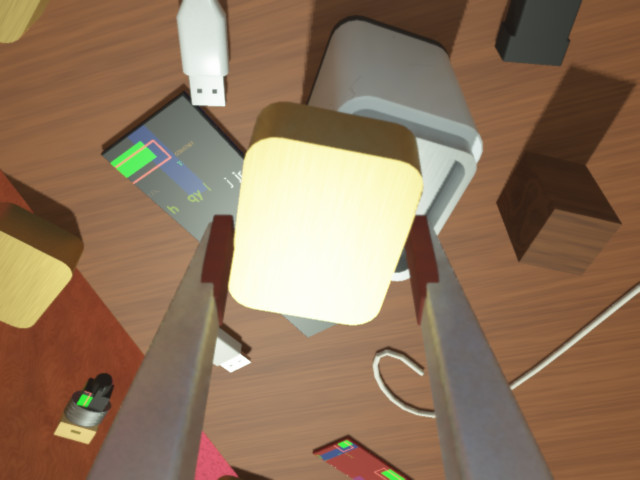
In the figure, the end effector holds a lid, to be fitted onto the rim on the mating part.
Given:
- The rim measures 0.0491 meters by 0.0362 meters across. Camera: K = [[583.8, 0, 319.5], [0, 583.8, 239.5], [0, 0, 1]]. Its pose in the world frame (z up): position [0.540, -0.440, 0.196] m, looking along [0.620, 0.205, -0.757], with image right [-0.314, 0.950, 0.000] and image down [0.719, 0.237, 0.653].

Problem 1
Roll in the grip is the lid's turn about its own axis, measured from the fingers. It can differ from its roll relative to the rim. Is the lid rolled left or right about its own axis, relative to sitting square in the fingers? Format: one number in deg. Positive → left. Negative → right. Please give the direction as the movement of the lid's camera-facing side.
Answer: -11
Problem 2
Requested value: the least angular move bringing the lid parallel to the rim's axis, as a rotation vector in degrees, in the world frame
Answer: [-3, 0, 0]
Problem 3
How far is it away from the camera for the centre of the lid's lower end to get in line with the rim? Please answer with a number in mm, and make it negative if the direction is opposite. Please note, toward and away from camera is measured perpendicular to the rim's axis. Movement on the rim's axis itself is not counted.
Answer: 9.6
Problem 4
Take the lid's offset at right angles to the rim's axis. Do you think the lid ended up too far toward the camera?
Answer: Yes
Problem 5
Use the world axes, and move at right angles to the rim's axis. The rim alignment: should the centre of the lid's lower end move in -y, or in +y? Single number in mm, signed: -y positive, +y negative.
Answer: -19.1
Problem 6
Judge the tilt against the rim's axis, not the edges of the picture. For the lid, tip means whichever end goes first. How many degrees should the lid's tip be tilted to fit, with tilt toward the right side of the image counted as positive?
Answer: -3°
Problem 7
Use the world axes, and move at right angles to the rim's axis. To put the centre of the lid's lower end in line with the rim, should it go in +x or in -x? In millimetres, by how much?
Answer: +x, 2.0 mm
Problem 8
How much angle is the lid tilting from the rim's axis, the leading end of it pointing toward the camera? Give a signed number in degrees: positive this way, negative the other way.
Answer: -1
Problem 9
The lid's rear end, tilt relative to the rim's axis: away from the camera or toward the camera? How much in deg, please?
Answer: Toward, 1°
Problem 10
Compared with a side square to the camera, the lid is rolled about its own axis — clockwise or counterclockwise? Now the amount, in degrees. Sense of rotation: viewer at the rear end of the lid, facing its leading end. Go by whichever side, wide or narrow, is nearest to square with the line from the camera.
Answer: Clockwise, 7°
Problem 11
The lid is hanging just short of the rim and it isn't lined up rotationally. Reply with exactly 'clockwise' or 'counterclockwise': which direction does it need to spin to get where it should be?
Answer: clockwise
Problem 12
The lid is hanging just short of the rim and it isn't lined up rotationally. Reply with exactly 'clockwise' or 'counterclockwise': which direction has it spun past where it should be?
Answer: counterclockwise
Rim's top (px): [384, 211]
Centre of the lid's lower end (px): [322, 200]
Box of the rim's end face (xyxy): [297, 119, 484, 284]
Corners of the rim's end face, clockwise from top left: [354, 119], [484, 157], [407, 284], [297, 257]
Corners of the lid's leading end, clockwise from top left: [258, 95], [425, 128], [371, 284], [237, 260]
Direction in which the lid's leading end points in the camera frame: [0.05, -0.64, 0.77]
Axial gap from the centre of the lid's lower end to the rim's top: 5.8 mm
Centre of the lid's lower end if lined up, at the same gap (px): [386, 224]
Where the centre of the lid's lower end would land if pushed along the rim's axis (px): [322, 188]
